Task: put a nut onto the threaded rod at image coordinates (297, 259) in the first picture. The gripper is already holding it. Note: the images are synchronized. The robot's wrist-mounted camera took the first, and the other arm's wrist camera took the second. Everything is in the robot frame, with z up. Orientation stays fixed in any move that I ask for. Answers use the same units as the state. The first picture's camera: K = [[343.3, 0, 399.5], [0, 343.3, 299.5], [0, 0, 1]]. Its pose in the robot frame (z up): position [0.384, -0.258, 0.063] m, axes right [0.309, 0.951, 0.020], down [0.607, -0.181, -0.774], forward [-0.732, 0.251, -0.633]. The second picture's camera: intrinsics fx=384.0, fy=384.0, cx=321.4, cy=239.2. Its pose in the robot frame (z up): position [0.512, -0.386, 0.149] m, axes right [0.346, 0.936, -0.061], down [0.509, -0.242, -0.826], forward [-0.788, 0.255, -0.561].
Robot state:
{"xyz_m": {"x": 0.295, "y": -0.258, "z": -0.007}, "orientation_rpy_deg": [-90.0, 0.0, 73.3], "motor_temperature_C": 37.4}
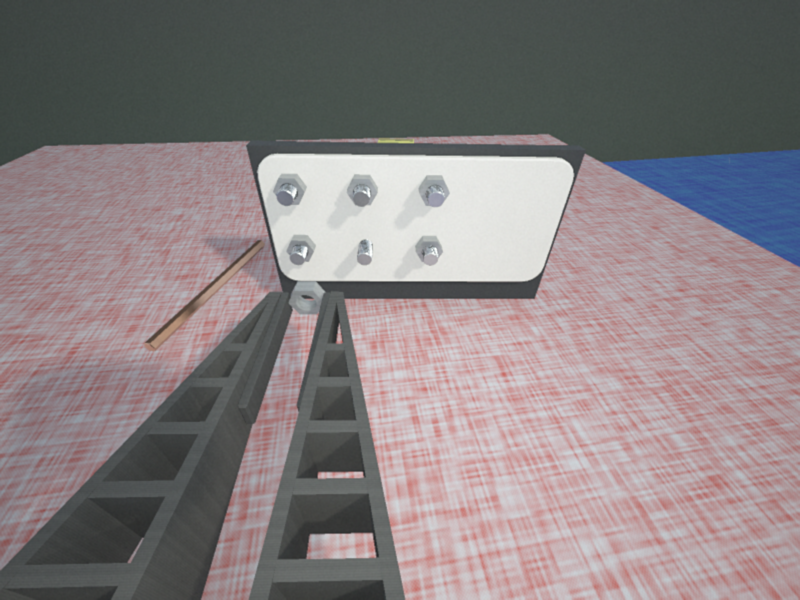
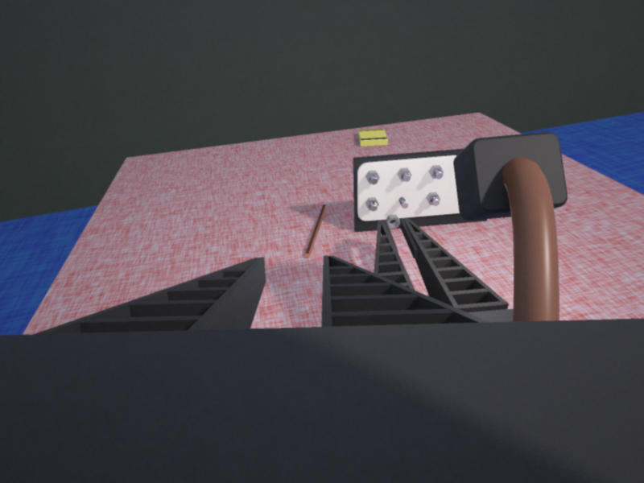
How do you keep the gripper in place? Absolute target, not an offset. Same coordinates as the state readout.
{"x": 0.295, "y": -0.258, "z": -0.007}
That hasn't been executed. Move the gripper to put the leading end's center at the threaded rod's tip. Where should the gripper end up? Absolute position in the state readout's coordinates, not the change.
{"x": 0.269, "y": -0.260, "z": -0.010}
